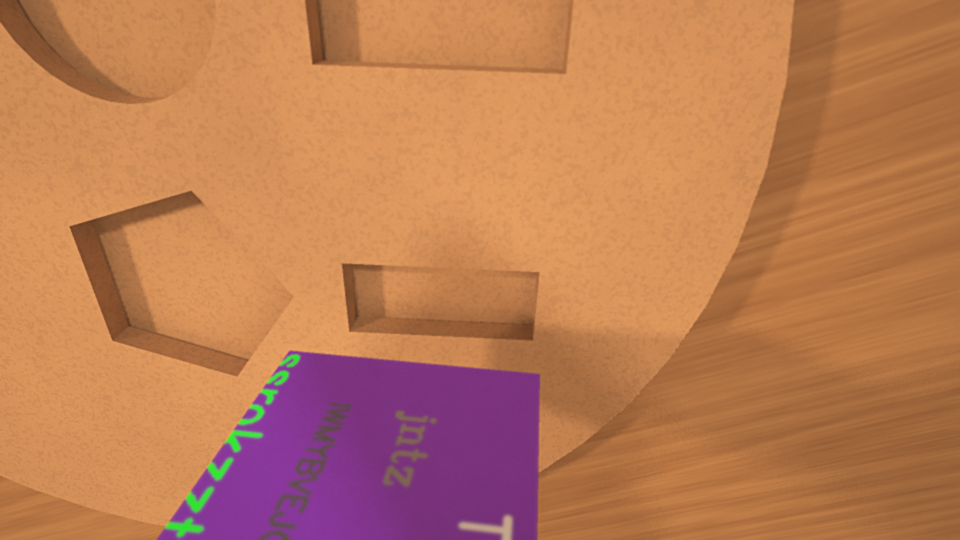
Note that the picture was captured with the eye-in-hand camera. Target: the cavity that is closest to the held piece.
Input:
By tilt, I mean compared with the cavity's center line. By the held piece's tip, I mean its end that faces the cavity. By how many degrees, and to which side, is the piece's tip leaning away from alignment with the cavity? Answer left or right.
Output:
4 degrees, right
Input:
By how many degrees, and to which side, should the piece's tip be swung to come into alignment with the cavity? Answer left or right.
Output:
4 degrees, left
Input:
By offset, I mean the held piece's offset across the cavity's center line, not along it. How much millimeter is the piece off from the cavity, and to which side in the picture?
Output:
1 mm to the left
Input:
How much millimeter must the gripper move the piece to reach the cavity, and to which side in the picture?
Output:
1 mm to the right
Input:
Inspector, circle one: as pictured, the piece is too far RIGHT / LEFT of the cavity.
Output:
Left
